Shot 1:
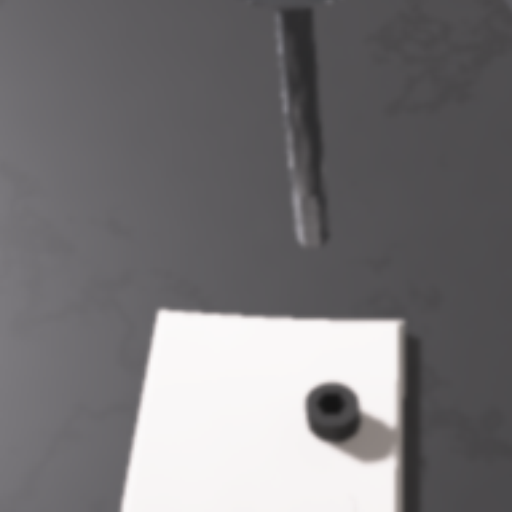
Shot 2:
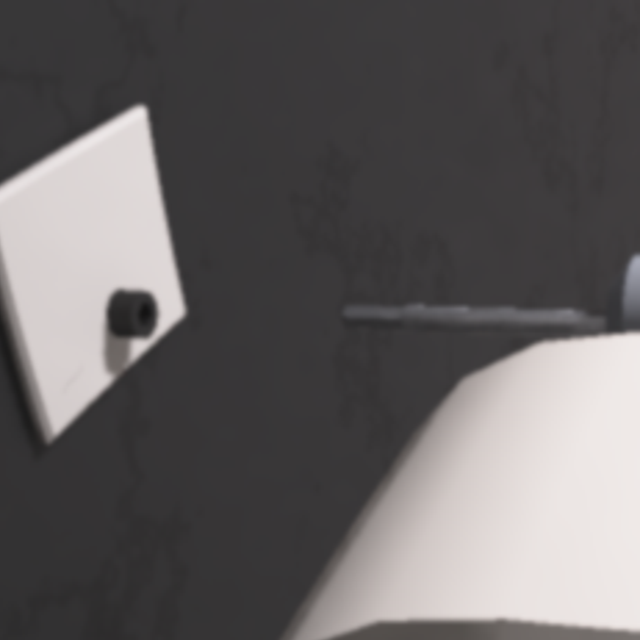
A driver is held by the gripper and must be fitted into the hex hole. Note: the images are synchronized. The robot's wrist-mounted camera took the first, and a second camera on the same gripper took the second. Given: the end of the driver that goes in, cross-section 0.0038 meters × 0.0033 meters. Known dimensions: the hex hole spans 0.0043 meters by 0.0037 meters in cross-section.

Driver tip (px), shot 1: (313, 238)
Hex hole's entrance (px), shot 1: (331, 403)
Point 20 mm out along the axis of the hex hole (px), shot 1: (323, 331)
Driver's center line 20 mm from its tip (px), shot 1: (303, 125)
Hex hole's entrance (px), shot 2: (145, 315)
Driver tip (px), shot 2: (346, 317)
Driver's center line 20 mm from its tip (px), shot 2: (468, 321)
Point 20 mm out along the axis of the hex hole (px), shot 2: (246, 323)
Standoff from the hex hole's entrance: 36 mm
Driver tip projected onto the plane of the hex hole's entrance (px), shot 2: (154, 303)
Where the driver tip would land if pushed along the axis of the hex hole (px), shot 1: (329, 386)
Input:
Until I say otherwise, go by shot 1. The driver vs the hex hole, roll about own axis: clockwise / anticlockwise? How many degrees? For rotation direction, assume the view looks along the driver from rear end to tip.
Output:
Unclear from this view: probably between 22 degrees clockwise and 7 degrees anticlockwise. I'd look again from closer, or from another side.
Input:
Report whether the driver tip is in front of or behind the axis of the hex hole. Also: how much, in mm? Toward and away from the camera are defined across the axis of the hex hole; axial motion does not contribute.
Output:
3 mm behind
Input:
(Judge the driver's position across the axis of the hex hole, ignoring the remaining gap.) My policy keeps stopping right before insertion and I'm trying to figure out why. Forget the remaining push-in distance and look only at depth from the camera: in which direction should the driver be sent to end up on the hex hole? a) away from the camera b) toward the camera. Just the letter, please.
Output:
b
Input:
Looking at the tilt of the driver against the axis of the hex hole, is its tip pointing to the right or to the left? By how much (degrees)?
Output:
0 degrees
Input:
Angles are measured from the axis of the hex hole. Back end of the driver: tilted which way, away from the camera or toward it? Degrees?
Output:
Away from the camera, 2°
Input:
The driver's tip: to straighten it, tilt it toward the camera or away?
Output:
Away, by 2°.
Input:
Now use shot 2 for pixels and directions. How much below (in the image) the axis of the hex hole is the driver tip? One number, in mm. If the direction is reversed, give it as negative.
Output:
-2
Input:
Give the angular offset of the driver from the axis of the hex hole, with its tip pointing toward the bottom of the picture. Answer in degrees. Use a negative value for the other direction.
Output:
1
